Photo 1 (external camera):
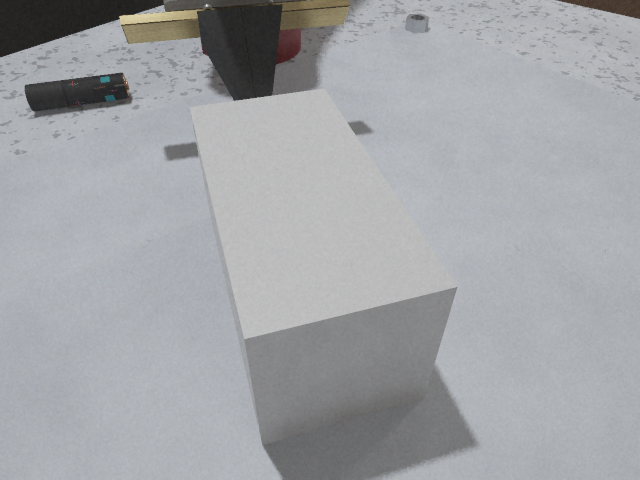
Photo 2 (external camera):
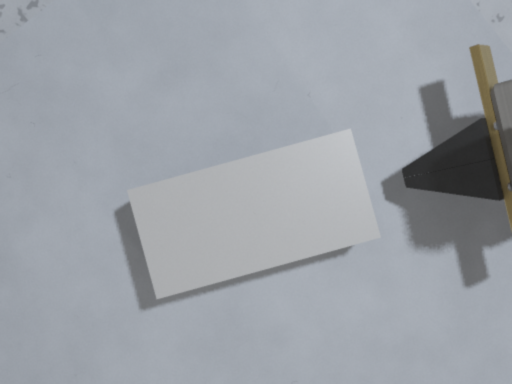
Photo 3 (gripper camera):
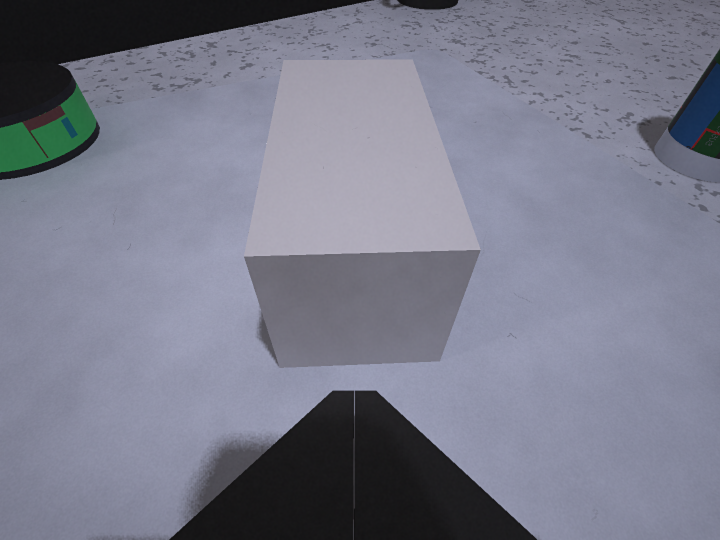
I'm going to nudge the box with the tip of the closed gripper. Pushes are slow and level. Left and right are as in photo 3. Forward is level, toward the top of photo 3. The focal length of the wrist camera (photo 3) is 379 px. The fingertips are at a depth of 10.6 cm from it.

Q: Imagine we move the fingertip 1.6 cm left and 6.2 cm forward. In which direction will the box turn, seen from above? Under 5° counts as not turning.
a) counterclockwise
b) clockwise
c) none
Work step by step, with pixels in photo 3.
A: The push goes from (354, 399) to (314, 241).
In photo 3, it goes mostly up.
The center of mass is at (353, 195). Projected to the push's height, it's at (353, 190).
The push's line passes left of the center of mass.
Pushing up, left of the center of mass, turns it clockwise.
Answer: b

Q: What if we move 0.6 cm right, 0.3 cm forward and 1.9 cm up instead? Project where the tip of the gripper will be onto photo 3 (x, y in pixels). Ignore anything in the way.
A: (380, 357)

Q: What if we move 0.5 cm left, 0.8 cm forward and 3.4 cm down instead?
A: (339, 415)

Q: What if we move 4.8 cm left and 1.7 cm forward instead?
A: (198, 343)

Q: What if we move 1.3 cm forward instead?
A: (354, 355)

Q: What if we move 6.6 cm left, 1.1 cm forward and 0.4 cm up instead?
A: (127, 356)

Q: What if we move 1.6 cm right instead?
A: (410, 399)
